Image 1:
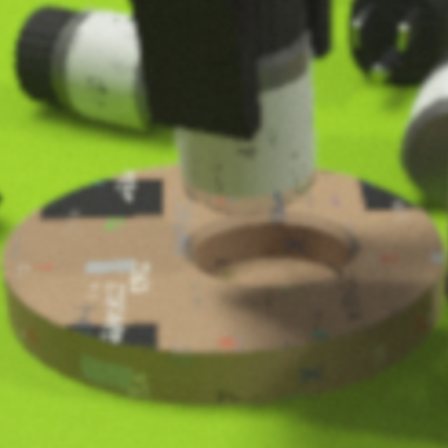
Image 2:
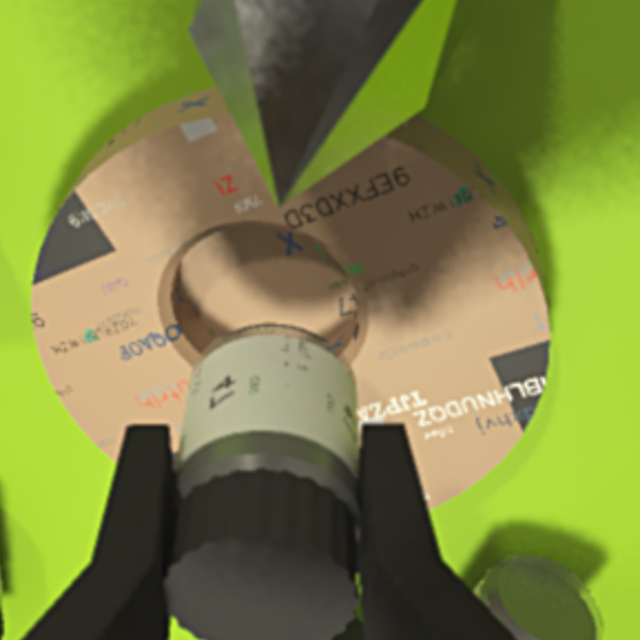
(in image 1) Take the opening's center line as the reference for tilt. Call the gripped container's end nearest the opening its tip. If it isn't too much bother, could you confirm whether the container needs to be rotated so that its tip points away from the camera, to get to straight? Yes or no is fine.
No

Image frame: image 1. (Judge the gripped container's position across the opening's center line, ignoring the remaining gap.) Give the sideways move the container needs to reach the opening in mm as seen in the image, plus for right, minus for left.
+4.6 mm

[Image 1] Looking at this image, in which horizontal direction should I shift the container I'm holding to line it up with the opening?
To the right.

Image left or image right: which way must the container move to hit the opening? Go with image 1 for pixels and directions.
Image right

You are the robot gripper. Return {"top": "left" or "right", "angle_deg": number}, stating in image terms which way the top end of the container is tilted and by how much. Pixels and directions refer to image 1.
{"top": "left", "angle_deg": 2.8}

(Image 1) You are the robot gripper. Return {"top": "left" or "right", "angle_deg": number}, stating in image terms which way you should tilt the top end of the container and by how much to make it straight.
{"top": "right", "angle_deg": 2.8}

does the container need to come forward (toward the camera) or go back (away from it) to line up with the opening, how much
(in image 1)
back, 2.4 mm
